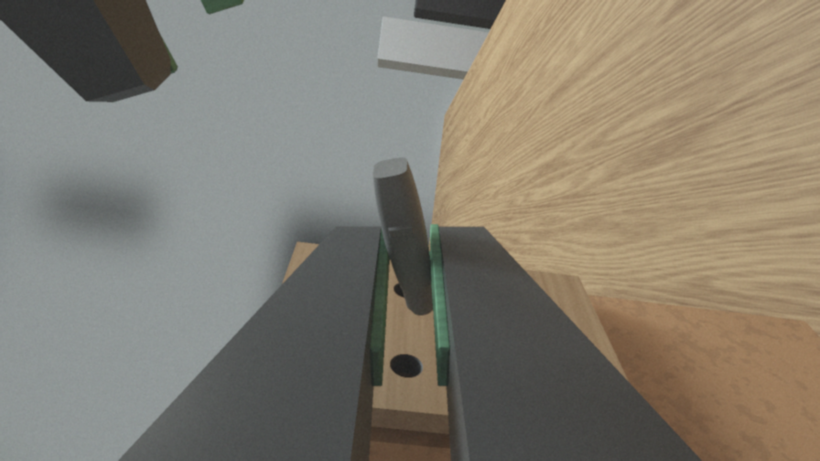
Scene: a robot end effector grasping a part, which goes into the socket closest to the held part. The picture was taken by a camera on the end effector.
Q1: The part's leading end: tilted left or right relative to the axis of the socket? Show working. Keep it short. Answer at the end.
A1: Leading end at (423, 308)
20 mm back along its center line: (400, 212)
If it were straight, that would be at (441, 212)
The difference has a component of 40.2 px left
At about 6.07 px/mm, that's 40.2 / 6.07 = 6.6 mm
Its rear end leans asin(6.6 / 20) = 19° that way, so its leading end points right
Answer: Right
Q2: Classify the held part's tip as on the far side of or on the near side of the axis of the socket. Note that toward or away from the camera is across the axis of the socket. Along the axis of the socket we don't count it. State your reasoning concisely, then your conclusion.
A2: Leading end at (423, 308), socket at (406, 365)
Gap along the axis ≈ 15.8 mm
Pushed straight in, it lands at (410, 372)
Its miss has a component of 5.5 px to the near side
Scale that way ≈ 3.57 px/mm
Offset = 5.5 / 3.57 = 1.5 mm
Answer: Near side
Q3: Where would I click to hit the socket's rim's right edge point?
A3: (421, 368)
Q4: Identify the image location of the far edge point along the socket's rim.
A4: (408, 355)
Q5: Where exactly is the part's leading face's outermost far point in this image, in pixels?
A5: (424, 301)
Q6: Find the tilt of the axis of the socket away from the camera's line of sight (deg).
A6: 47
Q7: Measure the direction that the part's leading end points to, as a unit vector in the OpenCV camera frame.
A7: [0.20, 0.86, 0.47]
